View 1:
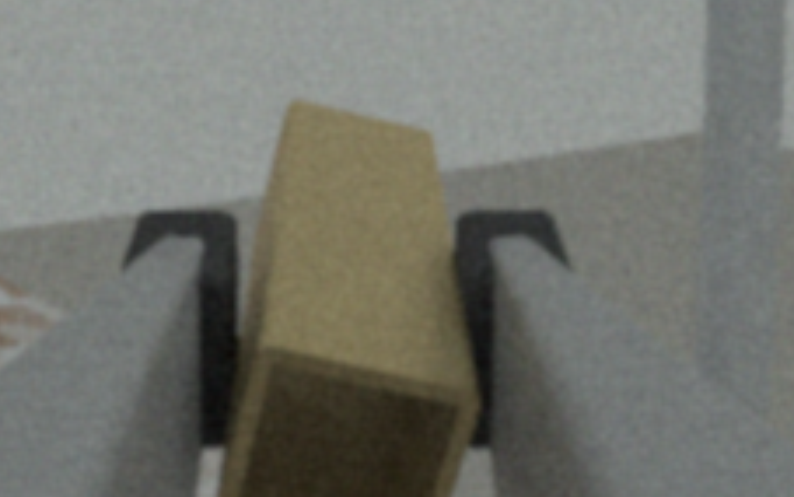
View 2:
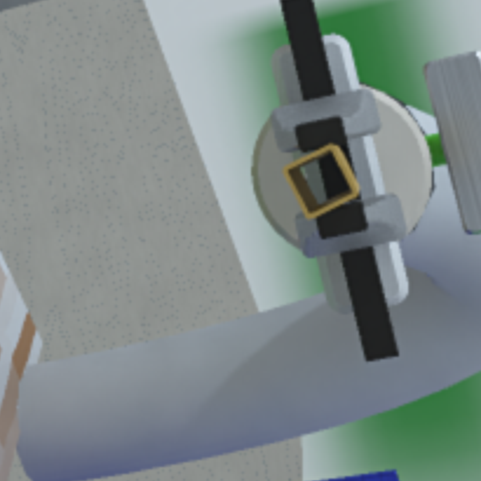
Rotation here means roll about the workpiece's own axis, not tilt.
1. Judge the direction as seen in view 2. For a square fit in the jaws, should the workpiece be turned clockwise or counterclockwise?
Clockwise
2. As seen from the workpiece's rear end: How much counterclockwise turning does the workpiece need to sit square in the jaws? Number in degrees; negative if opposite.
14
